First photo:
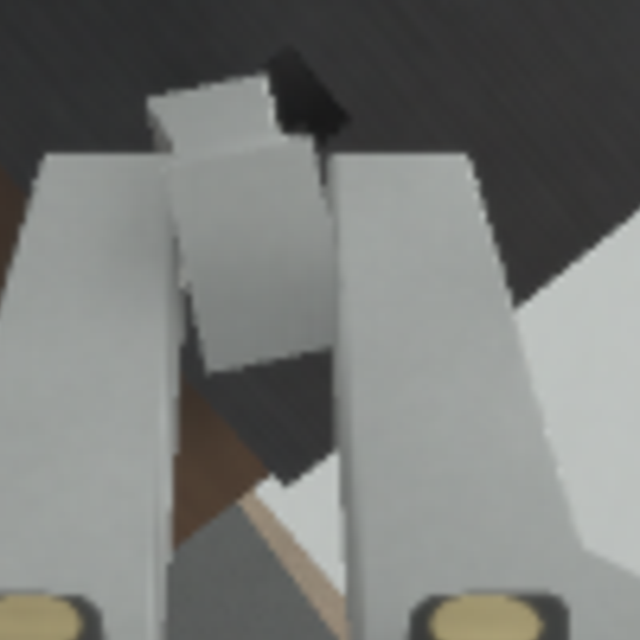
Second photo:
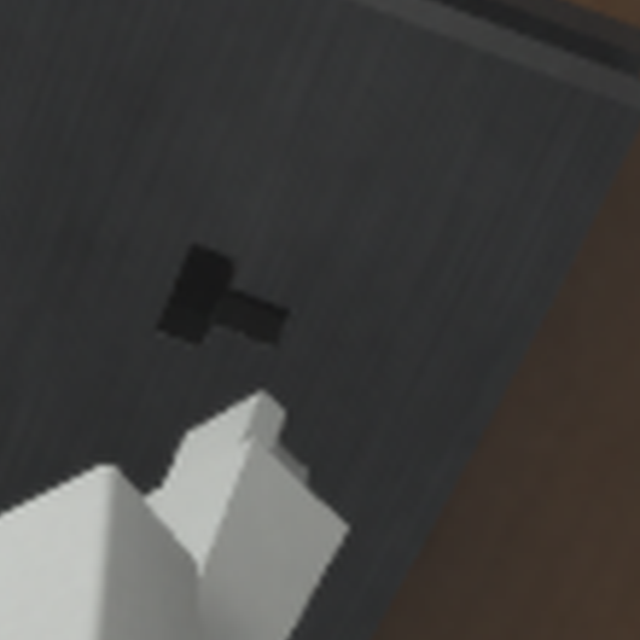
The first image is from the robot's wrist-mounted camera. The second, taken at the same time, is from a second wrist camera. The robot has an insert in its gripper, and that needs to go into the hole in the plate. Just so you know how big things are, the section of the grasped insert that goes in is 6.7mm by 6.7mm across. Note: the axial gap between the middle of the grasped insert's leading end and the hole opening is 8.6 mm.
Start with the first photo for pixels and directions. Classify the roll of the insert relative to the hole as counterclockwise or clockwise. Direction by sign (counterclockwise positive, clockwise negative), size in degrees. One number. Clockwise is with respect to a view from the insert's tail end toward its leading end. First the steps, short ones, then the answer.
Across its leading end, its midline runs from [171, 164] to [262, 145]
Matched to the hole, that would run from [181, 184] to [253, 125]
So it's rolled about 27° clockwise
Answer: -27
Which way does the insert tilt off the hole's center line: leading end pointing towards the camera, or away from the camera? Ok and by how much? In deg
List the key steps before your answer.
If it were straight, the insert would be seen about 16° from end-on
It's seen about 9° from end-on
Its tail end leans 16 - 9 = 7° towards the camera, so its leading end points away from the camera
Answer: away, 7°
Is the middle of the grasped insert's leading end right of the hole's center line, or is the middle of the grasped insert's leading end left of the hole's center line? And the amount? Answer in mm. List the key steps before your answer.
Leading end at [217, 155], hole at [281, 114]
Gap along the axis ≈ 8.6 mm
Pushed straight in, it lands at [208, 126]
Its miss has a component of 72.1 px left
Scale that way ≈ 13.25 px/mm
Offset = 72.1 / 13.25 = 5.4 mm
Answer: left, 5.4 mm
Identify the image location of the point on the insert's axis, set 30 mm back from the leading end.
[247, 226]
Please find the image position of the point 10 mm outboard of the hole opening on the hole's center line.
[295, 148]
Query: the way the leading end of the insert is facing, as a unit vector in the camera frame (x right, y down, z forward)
[-0.08, 0.03, 1.00]
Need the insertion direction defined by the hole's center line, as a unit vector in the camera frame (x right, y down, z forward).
[-0.09, -0.09, 0.99]
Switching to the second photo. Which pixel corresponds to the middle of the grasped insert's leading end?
[261, 444]
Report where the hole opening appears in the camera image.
[228, 309]
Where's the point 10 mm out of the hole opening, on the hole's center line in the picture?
[200, 397]
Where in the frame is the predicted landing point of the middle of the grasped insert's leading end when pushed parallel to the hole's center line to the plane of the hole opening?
[282, 367]
